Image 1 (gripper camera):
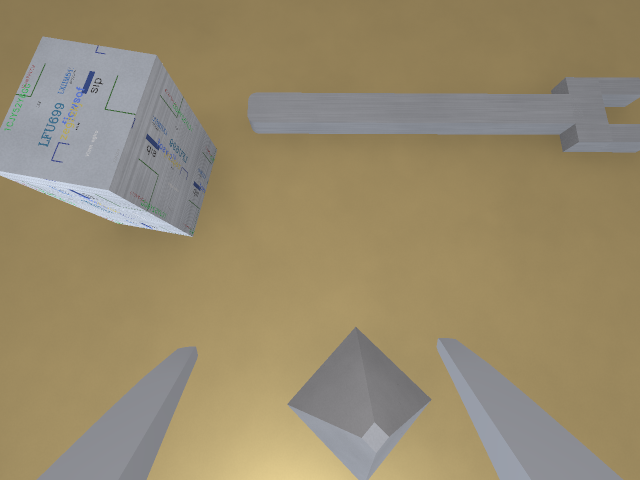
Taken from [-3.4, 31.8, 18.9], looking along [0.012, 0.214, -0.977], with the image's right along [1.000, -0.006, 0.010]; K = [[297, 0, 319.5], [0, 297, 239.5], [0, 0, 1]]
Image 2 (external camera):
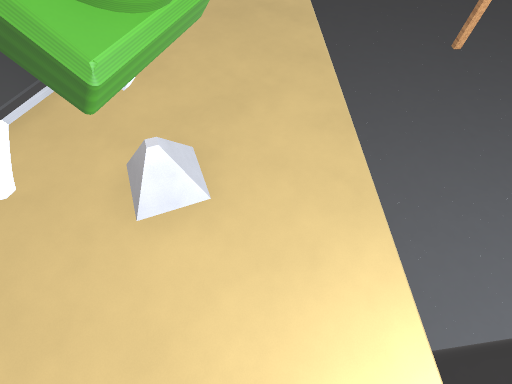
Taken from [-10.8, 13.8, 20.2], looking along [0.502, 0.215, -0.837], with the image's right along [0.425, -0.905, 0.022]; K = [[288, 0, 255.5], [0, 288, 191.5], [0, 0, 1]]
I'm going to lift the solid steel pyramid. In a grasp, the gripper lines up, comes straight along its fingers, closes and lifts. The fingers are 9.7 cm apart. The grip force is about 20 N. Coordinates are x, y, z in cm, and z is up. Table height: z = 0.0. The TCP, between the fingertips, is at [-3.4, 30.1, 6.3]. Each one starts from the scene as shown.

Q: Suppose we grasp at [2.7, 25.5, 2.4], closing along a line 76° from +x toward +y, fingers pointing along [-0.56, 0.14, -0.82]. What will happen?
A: The fingers miss it, and close on air.

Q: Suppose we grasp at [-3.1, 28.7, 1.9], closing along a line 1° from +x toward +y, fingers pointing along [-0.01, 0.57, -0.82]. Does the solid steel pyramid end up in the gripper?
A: No

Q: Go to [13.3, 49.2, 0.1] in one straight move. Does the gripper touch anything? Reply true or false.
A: true

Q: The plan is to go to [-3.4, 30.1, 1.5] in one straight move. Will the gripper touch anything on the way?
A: No.

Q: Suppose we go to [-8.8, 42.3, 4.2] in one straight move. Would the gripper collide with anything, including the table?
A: Yes
